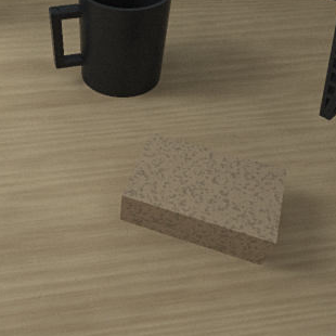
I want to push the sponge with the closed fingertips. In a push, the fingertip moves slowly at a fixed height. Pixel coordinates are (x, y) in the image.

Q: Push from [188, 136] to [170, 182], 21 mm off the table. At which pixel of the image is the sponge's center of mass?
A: [202, 194]

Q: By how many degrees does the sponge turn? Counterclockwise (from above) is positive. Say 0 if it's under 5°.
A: 30
